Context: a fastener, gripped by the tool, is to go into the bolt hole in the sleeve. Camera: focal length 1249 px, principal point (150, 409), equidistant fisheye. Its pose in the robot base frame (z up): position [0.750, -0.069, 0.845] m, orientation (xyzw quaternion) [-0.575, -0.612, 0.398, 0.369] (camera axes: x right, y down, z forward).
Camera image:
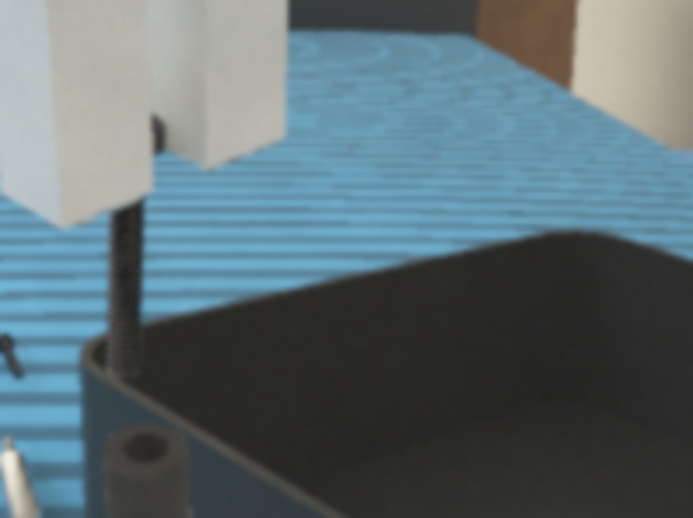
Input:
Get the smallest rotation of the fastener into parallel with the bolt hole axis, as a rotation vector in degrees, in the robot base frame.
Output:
[3, 3, -1]
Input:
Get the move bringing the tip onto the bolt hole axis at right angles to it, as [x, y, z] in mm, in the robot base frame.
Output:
[9.4, 3.1, -2.1]
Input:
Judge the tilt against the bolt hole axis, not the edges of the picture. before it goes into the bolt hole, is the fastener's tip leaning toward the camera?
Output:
yes
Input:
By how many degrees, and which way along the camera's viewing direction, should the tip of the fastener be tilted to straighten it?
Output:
2.9° away from the camera
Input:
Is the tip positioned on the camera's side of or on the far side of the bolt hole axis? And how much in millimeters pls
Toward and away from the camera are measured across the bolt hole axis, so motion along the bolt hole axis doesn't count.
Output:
far side, 9.9 mm
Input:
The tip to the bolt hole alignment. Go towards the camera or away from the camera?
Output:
towards
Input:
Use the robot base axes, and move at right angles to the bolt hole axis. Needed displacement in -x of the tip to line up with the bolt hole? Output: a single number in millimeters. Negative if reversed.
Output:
-9.4
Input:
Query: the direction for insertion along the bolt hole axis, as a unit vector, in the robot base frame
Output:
[-0.22, 0.01, -0.97]
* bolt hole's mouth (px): (146, 447)
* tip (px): (123, 371)
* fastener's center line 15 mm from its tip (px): (125, 252)
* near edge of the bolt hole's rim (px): (146, 462)
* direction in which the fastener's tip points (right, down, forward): [-0.03, 0.83, 0.56]
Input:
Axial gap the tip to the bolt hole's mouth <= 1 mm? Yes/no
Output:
no
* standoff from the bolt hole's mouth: 3.2 mm
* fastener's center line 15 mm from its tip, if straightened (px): (117, 255)
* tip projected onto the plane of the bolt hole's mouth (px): (124, 394)
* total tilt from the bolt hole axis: 4.4°
